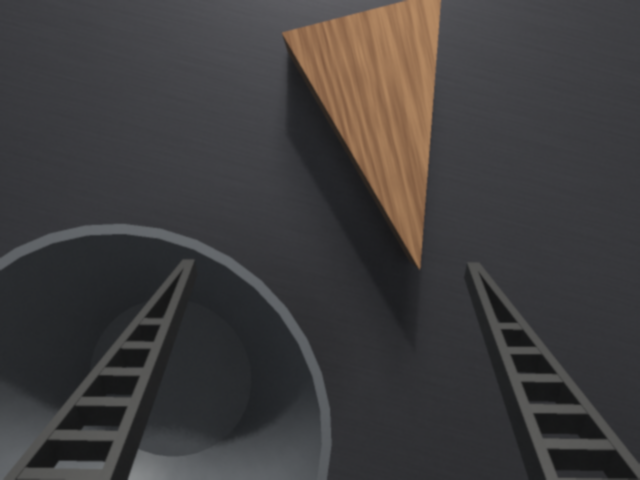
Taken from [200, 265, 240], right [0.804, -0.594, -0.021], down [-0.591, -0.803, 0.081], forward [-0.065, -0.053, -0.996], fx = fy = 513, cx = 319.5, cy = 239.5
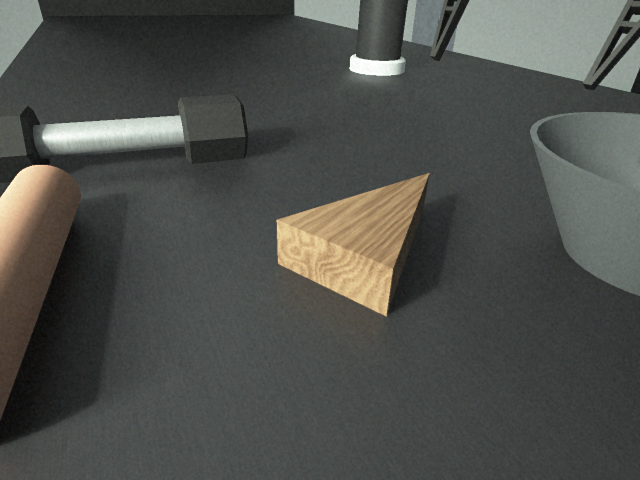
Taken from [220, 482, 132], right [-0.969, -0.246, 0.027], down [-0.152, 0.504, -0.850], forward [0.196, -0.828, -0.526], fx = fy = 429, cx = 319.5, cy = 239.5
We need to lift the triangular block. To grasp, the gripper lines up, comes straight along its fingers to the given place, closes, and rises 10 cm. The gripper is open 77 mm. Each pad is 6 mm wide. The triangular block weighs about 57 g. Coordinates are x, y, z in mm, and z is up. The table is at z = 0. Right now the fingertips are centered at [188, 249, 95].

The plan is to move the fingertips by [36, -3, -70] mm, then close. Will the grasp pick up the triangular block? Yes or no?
Yes

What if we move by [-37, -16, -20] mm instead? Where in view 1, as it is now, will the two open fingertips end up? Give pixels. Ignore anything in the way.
[151, 362] and [384, 366]

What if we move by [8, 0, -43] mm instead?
[243, 239] and [452, 241]

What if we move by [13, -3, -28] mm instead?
[253, 239] and [481, 241]

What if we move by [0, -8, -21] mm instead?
[226, 277] and [462, 279]
